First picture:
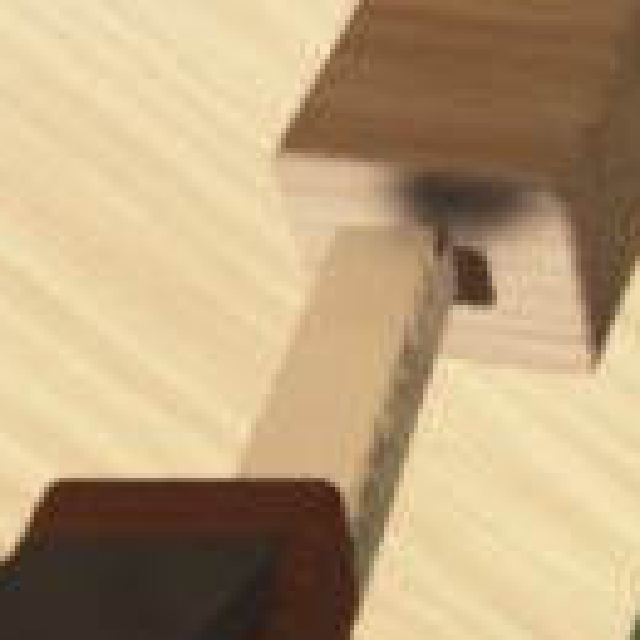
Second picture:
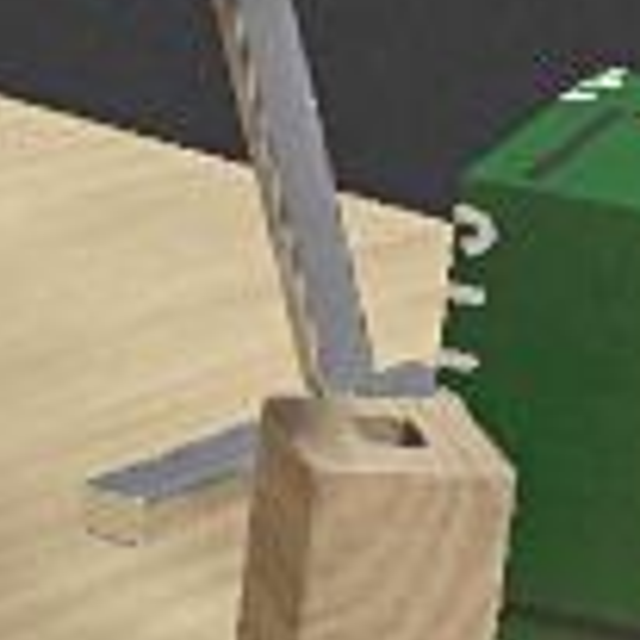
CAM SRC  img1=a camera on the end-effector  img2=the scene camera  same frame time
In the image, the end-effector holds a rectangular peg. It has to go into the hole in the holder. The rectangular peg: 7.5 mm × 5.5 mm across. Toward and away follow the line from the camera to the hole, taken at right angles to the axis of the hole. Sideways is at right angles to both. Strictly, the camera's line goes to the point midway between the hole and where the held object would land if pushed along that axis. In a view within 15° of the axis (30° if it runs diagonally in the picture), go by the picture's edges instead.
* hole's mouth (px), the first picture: (437, 272)
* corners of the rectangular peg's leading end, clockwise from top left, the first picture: (331, 224), (450, 224), (459, 299), (342, 299)
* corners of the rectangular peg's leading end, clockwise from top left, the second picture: (302, 392), (362, 377), (383, 386), (322, 402)
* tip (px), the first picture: (396, 262)
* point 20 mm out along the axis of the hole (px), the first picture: (329, 503)
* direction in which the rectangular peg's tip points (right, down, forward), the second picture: [0.24, 0.96, 0.11]
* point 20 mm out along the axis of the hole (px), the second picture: (414, 211)
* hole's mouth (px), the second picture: (388, 431)
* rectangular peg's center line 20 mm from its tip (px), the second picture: (291, 166)
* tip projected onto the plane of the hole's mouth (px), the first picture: (416, 221)
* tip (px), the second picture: (342, 389)
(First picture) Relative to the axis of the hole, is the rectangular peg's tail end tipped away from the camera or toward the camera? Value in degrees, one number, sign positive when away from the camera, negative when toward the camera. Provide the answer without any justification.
-20
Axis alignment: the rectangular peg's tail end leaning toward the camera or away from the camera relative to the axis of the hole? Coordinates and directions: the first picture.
toward
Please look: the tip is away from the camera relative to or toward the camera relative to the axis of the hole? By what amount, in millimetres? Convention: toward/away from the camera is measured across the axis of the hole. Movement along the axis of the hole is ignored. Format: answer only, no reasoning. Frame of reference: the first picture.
3.8 mm toward
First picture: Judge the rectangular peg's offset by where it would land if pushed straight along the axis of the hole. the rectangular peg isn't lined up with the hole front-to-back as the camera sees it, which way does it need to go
back, away from the camera
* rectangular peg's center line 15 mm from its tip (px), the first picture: (351, 387)
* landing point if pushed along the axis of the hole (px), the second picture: (337, 431)
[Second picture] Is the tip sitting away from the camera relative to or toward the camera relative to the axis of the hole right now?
toward
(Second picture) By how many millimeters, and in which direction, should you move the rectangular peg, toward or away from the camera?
1.8 mm away from the camera
